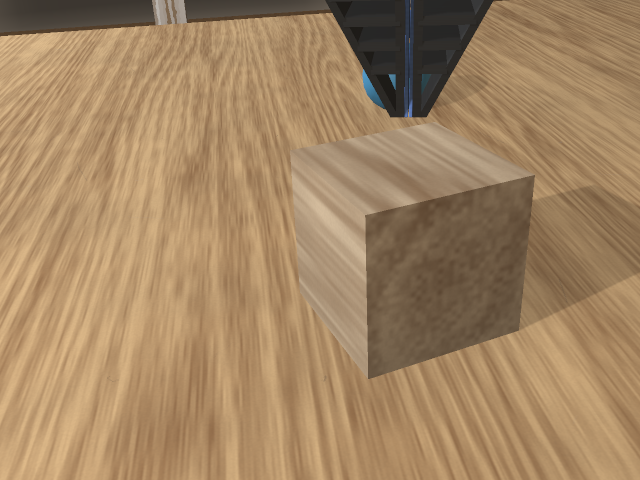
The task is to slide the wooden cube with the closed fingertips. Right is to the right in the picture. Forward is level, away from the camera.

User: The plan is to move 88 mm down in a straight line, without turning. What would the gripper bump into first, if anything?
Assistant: The wooden cube
